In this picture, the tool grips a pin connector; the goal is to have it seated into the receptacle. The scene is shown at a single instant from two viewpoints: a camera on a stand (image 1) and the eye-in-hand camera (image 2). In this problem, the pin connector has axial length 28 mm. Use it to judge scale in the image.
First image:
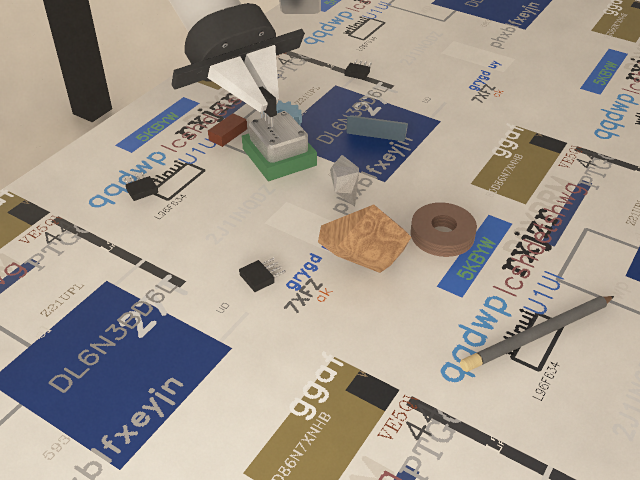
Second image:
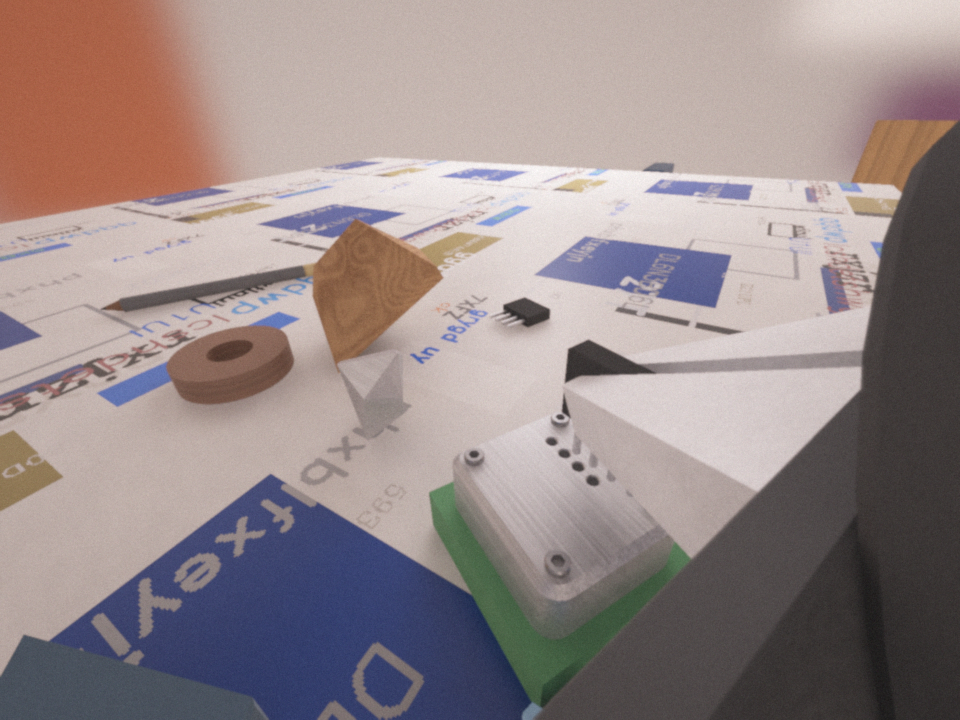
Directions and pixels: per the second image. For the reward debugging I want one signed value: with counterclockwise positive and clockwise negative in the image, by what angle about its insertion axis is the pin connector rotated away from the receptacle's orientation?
6°
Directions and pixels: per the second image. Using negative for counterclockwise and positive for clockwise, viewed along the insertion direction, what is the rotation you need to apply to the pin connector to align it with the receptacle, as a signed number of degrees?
+6°
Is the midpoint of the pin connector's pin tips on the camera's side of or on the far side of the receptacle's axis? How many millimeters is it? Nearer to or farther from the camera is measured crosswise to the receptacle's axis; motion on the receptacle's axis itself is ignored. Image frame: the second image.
camera's side, 6.4 mm
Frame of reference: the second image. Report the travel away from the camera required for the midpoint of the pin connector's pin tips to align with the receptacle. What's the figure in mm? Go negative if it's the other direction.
+6.4
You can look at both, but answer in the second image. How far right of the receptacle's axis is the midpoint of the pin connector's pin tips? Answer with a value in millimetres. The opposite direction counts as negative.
+7.2
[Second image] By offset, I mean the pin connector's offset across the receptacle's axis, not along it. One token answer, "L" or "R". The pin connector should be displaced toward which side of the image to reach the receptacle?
L
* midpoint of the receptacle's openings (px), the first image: (272, 132)
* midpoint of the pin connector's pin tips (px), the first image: (267, 121)
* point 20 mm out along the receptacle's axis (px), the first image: (271, 112)
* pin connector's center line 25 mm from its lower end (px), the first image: (266, 96)
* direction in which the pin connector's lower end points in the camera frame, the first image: [0.00, 0.73, 0.69]
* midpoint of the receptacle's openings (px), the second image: (571, 459)
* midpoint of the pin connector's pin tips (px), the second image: (601, 471)
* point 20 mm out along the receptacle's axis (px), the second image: (579, 394)
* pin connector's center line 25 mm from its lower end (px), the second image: (618, 378)
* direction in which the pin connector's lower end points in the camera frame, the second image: [0.03, 0.85, 0.53]
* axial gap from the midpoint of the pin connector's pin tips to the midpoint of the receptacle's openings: 4.8 mm
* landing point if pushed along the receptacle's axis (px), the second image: (599, 486)
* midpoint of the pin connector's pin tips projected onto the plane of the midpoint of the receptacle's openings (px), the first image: (267, 126)
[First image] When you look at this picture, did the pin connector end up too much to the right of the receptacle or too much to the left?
left
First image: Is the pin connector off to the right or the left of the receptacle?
It's off to the left.
